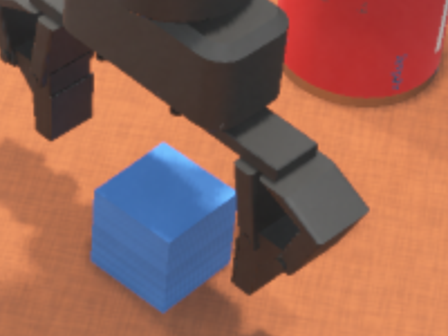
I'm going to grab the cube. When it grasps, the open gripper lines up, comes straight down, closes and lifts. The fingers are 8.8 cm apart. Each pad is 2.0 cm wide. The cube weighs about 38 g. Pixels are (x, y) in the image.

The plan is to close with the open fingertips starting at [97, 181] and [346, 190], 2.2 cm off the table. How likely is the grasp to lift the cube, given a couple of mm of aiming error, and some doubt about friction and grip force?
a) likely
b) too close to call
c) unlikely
c
